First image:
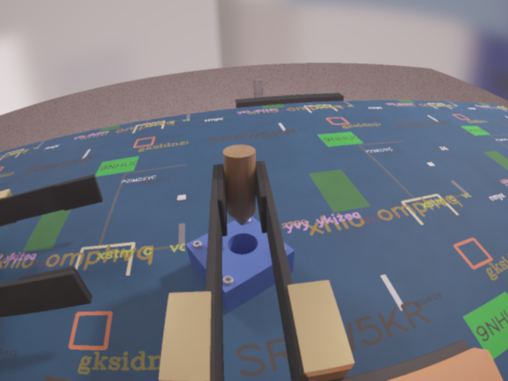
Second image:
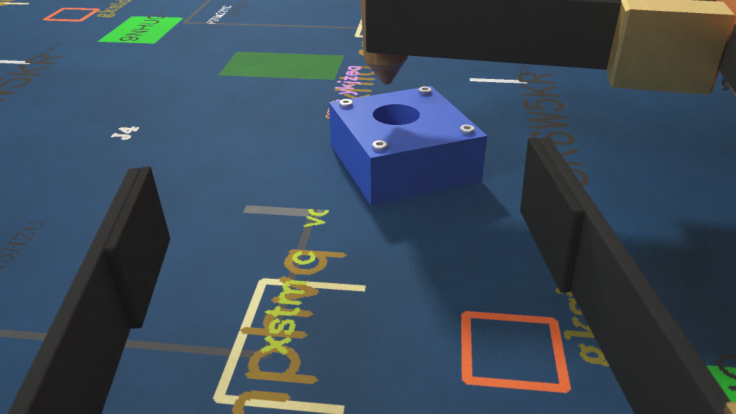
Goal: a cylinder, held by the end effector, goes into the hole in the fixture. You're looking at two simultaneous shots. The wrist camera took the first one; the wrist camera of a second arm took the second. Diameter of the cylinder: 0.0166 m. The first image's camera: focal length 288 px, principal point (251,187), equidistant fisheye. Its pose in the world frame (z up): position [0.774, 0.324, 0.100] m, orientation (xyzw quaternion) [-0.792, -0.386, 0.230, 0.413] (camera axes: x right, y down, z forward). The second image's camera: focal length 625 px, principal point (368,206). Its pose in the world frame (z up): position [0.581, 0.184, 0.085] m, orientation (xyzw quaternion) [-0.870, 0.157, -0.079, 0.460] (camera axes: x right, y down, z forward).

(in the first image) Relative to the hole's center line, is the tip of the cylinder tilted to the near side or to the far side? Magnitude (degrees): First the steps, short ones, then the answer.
Tip at (242,223)
30 mm back along its center line: (240,179)
If it were straight, that would be at (238,180)
The difference has a component of 1.6 px to the far side
At about 0.99 px/mm, that's 1.6 / 0.99 = 1.6 mm
Its top leans asin(1.6 / 30) = 3° that way, so its tip points to the near side
=> near side, 3°
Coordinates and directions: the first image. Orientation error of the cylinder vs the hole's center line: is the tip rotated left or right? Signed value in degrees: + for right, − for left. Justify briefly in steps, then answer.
Tip at (242,223)
30 mm back along its center line: (240,179)
If it were straight, that would be at (238,180)
The difference has a component of 1.8 px right
At about 1.87 px/mm, that's 1.8 / 1.87 = 1.0 mm
Its top leans asin(1.0 / 30) = 2° that way, so its tip points left
=> -2
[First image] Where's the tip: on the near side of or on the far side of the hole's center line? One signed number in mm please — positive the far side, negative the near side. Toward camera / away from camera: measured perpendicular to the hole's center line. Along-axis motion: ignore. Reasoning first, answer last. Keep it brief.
The first image: tip at (242,223), hole at (242,243)
The second image: tip at (386,82), hole at (396,114)
Let g be the gap along the axis, d the offset away from the first image's camera, and s the offset to the right in the first image
s ≈ 0.8 mm
In the first image it looks 11.8 mm out along the axis: 0.71 g + 0.7 d = 11.8
In the second image it looks -3.9 mm across the axis (right is positive): -0.99 d + 0.16 s = -3.9
Solving: g = 12.6 mm, d = 4.1 mm
=> 4.1
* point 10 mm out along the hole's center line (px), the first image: (241,231)
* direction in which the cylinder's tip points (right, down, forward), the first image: [0.02, 0.86, 0.51]
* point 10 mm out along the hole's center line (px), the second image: (396,90)
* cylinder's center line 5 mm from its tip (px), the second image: (386,70)
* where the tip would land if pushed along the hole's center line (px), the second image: (386,112)
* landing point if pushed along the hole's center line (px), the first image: (243,238)
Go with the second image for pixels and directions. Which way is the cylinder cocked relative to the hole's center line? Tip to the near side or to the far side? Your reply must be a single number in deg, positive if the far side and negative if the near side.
-2
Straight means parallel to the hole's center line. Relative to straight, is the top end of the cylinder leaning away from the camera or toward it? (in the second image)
It leans 2 degrees away from the camera.
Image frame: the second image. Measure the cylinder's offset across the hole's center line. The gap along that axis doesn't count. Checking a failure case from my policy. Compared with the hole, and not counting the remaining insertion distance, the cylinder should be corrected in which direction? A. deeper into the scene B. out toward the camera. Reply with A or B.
B
